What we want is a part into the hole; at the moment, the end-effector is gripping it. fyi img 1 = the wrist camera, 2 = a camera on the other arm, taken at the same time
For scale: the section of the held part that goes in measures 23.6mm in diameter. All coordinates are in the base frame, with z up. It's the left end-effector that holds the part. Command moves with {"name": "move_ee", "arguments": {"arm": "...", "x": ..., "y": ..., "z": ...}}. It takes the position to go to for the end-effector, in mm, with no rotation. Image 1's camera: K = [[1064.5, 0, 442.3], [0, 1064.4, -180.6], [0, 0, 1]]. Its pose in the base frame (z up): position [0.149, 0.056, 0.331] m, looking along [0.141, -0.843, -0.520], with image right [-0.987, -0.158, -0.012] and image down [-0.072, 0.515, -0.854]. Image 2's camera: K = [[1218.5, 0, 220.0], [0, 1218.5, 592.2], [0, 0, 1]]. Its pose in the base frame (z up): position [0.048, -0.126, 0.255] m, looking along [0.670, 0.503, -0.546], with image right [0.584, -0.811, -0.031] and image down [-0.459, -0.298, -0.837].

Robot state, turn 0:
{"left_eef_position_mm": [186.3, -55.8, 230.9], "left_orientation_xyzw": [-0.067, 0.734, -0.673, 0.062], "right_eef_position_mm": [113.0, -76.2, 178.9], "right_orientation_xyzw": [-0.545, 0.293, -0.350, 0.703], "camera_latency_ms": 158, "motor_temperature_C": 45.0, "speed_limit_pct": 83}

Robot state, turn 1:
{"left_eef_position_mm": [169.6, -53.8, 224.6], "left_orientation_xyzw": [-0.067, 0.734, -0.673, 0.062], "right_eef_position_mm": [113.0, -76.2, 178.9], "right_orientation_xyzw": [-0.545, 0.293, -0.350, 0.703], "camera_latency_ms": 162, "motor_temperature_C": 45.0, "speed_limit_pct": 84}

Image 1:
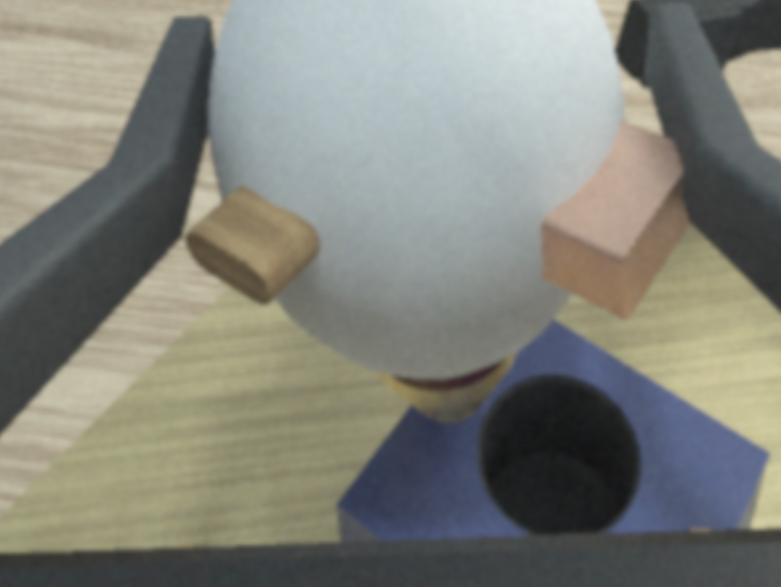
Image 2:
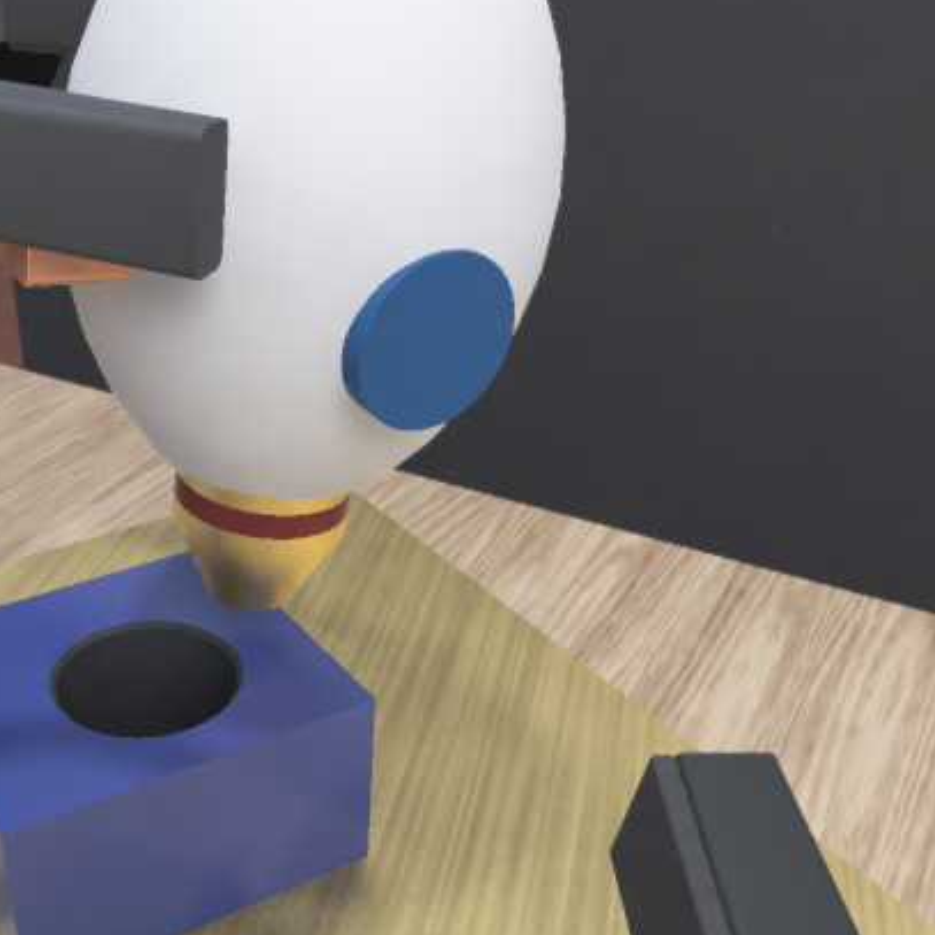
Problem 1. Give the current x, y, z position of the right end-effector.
[113.0, -76.2, 178.9]
